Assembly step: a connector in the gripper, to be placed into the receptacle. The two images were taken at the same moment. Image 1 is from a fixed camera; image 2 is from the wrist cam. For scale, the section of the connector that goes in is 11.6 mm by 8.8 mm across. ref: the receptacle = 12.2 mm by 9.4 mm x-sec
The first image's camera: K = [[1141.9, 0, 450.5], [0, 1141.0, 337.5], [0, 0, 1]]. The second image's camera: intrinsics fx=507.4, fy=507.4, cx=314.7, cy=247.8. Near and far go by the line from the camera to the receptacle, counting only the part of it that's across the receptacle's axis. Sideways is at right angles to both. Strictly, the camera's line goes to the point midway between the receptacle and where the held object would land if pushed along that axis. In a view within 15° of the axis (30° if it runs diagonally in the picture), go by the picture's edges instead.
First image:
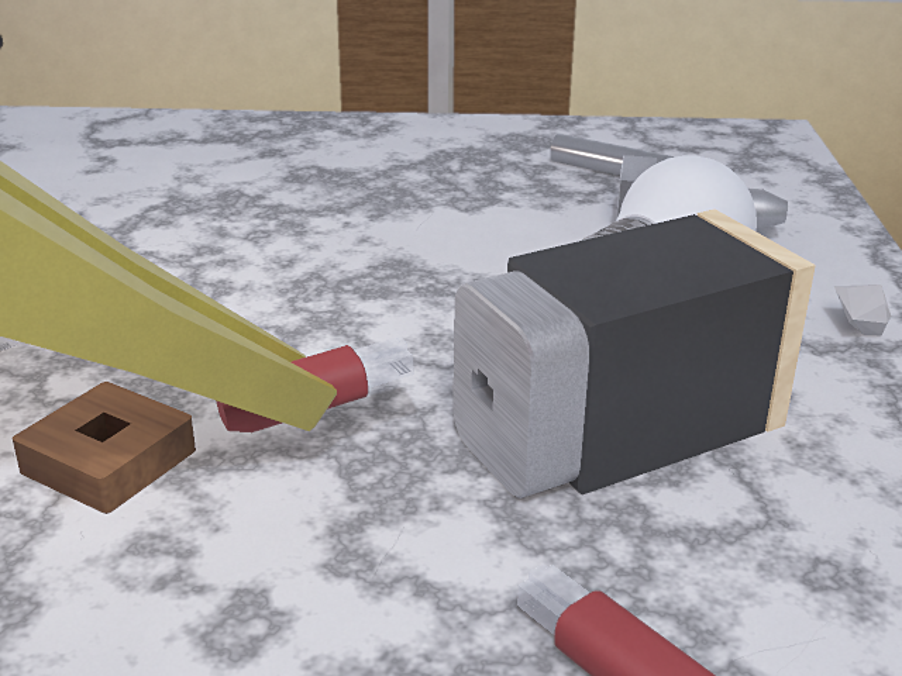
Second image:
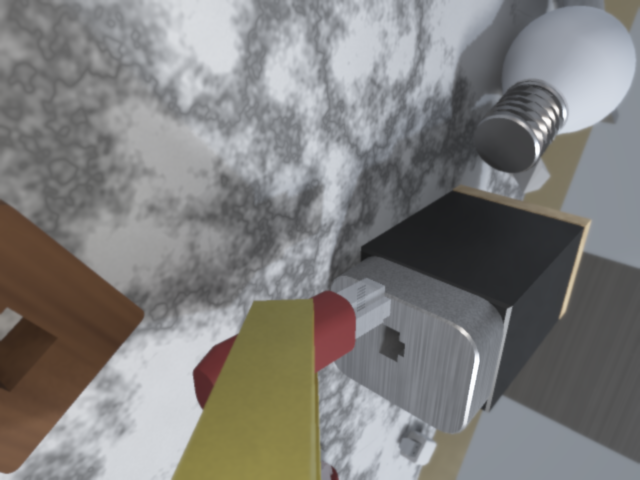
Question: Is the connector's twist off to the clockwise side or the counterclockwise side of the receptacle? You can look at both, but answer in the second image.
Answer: counterclockwise

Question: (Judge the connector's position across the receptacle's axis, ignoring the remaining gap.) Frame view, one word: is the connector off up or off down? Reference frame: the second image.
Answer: up

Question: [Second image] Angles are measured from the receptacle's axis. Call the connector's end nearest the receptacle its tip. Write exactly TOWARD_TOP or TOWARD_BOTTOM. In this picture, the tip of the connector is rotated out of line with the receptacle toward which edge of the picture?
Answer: TOWARD_BOTTOM

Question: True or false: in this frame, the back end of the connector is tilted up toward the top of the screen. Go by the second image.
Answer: True

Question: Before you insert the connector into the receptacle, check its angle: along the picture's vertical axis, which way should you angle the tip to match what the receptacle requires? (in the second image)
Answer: Up

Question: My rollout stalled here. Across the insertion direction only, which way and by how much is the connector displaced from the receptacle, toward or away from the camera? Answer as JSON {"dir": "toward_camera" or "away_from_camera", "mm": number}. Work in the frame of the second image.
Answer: {"dir": "toward_camera", "mm": 20.7}
